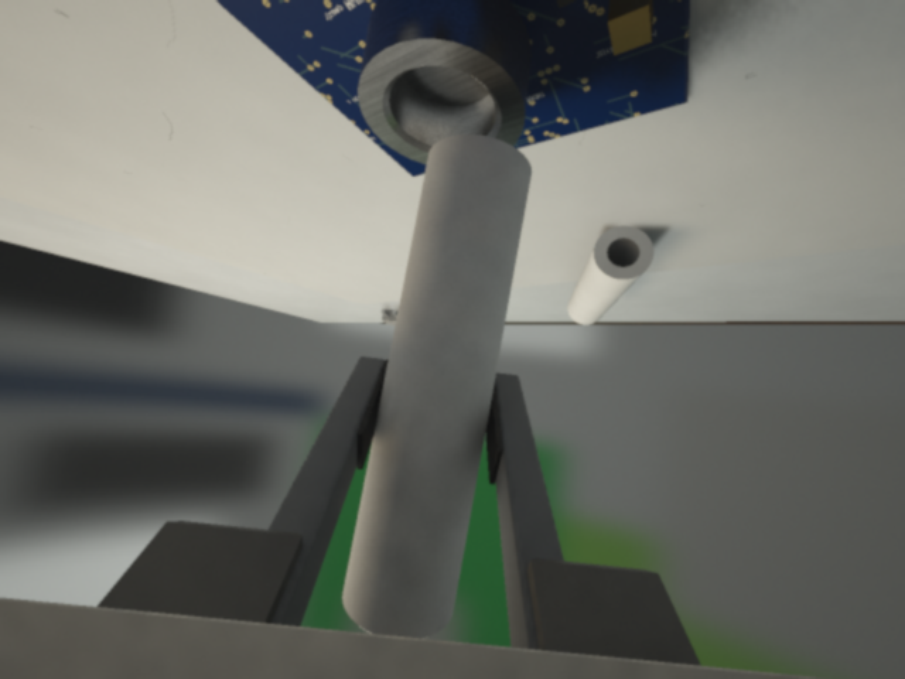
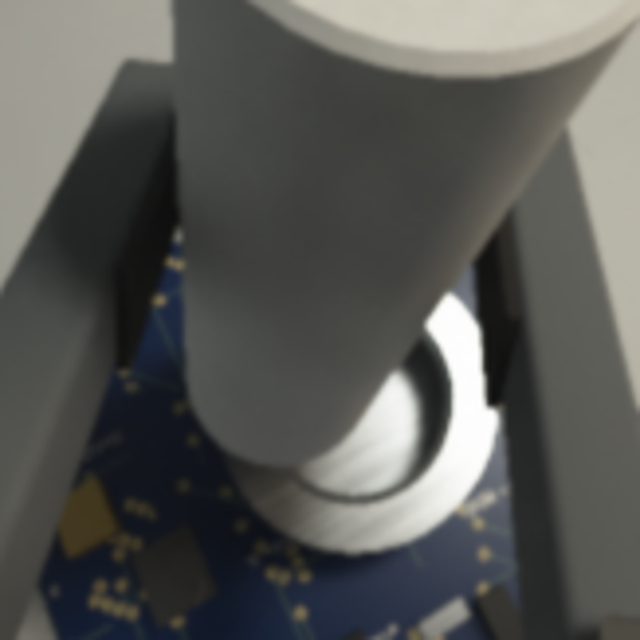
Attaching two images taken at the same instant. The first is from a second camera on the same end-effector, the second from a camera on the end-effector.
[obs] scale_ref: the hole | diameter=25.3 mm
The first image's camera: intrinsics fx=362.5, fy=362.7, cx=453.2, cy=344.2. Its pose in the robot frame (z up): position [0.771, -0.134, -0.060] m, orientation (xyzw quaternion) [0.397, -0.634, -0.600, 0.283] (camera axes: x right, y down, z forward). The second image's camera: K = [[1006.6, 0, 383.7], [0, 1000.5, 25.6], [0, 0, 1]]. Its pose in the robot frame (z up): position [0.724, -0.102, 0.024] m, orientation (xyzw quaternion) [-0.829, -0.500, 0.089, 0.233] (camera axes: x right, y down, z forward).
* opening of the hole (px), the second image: [356, 394]

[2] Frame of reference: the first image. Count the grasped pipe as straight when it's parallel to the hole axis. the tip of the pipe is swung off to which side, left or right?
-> right

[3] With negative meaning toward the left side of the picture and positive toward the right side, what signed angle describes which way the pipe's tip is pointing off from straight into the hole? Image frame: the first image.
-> +4°
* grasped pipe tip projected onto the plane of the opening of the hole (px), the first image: [484, 127]

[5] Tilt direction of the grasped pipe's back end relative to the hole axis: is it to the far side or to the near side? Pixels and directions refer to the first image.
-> far side
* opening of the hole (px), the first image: [441, 118]
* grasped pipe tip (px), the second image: [283, 364]

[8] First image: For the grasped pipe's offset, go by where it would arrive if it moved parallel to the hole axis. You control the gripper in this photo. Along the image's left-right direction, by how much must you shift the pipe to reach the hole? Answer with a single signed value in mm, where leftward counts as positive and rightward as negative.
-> +10.3 mm

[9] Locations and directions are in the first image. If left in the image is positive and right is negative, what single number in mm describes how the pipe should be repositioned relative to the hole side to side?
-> +10.3 mm
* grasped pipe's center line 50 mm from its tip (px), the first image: [440, 376]
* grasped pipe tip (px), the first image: [479, 168]
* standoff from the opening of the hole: 10.6 mm
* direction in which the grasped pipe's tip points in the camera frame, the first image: [0.18, -0.98, 0.05]
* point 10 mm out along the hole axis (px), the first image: [436, 157]
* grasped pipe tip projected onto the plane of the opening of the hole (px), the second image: [283, 378]

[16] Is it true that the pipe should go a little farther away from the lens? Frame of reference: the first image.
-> No
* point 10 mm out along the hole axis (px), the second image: [360, 382]
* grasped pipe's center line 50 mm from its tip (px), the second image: [323, 226]

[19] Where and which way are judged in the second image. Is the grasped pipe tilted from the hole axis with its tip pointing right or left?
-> left

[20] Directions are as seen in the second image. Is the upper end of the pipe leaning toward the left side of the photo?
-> No
